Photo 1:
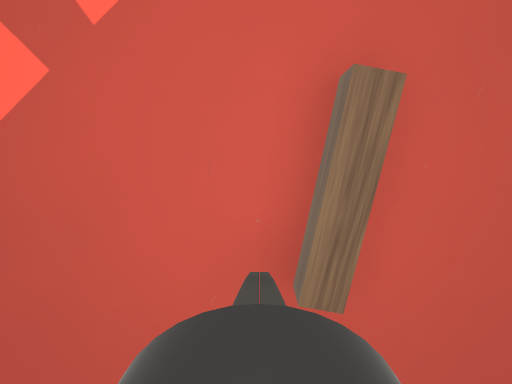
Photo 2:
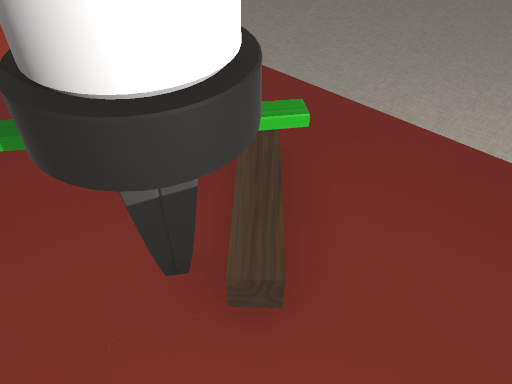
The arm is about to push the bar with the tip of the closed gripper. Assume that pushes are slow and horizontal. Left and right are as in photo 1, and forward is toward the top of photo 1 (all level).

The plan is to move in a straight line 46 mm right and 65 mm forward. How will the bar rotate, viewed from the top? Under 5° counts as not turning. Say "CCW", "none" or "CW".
none
